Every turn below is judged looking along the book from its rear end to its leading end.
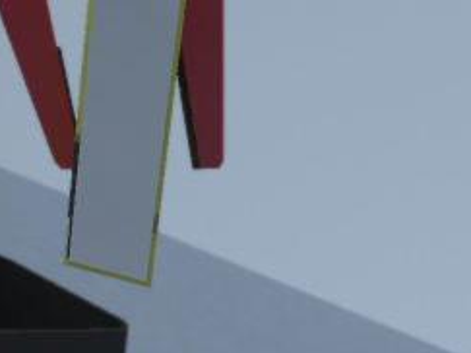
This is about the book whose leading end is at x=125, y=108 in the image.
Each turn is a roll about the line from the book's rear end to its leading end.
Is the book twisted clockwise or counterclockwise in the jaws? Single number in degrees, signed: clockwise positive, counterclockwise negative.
-18
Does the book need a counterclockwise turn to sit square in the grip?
No
